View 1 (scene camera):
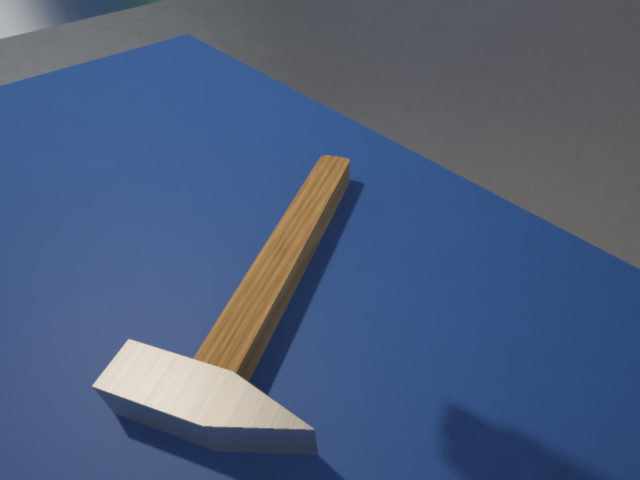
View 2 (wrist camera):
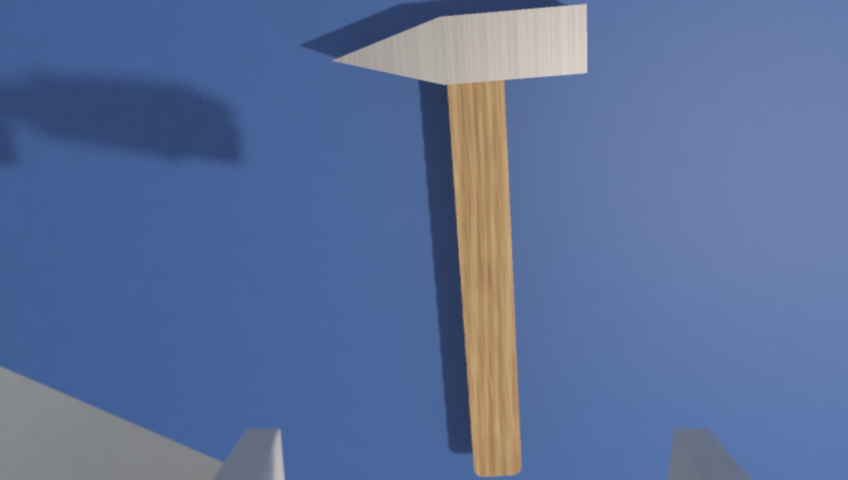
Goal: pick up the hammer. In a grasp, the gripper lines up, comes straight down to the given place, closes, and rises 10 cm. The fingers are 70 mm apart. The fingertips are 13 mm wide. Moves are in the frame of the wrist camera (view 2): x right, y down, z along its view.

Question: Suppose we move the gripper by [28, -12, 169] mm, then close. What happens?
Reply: It swings in the fingers, since they grip too far from its center of mass.

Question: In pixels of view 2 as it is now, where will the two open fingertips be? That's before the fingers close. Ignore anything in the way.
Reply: [429, 301] and [587, 301]

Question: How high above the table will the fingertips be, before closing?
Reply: 9 mm

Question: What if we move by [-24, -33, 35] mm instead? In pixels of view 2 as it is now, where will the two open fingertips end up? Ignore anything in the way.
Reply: [211, 268] and [509, 266]

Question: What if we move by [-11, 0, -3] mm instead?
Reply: [215, 463] and [611, 464]

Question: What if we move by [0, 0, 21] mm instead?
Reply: [304, 424] and [631, 425]

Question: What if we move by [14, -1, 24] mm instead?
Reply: [368, 418] and [689, 418]

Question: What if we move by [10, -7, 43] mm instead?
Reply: [361, 369] and [644, 369]
